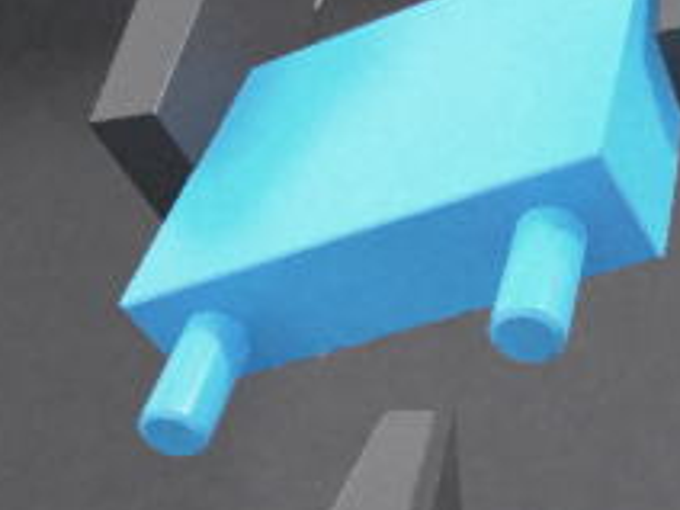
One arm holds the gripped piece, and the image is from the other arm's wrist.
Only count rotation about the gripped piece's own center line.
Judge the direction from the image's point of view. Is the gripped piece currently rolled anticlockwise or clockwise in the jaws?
anticlockwise
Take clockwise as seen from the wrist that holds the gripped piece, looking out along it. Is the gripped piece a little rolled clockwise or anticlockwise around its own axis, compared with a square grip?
clockwise
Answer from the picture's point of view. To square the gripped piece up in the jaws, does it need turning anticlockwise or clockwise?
clockwise
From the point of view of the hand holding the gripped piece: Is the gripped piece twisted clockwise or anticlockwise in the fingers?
clockwise
